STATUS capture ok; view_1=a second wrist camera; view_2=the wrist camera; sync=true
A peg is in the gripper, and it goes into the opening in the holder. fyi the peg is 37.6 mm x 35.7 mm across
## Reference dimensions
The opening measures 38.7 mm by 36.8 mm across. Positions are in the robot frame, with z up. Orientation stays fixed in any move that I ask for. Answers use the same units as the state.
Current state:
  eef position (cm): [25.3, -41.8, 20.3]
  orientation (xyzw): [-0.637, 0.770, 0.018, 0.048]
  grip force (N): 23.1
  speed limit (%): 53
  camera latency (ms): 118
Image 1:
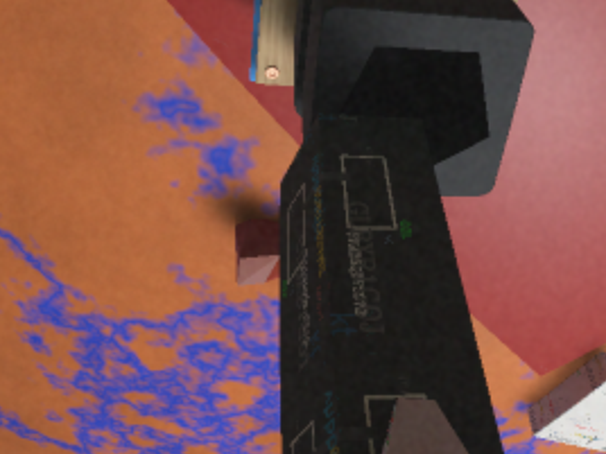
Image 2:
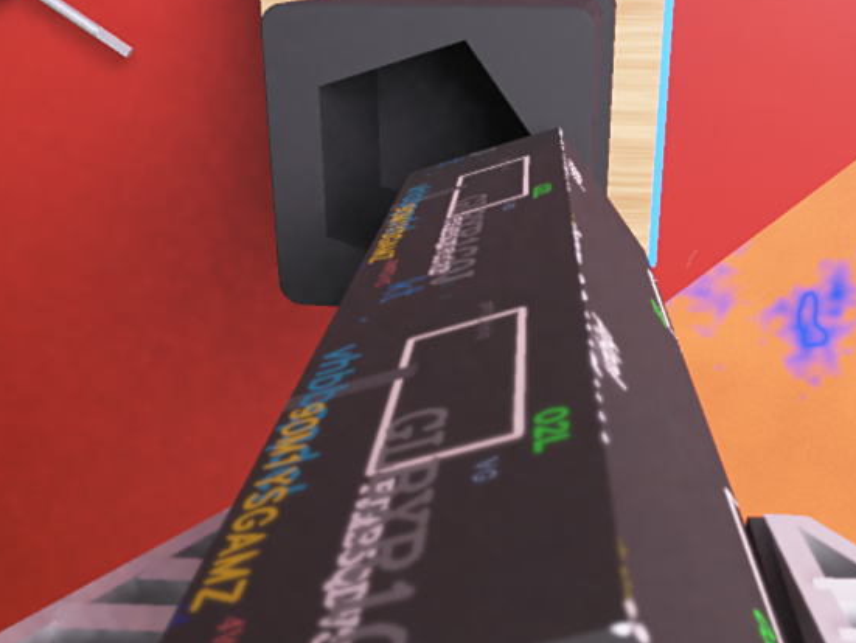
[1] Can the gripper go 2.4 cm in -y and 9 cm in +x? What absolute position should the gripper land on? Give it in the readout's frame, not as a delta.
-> [34.3, -44.2, 20.3]
